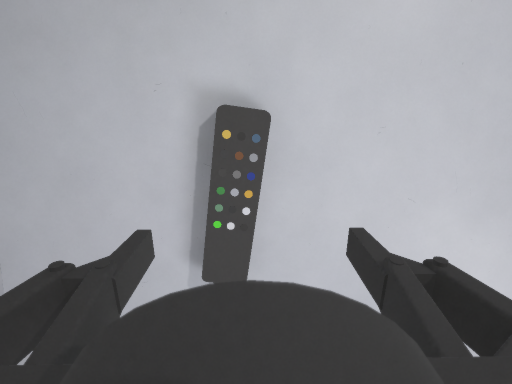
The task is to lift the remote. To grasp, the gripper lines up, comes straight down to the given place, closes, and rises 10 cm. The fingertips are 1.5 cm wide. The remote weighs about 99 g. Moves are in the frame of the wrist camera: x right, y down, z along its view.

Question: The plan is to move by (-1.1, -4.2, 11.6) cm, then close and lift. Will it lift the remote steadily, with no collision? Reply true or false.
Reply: true
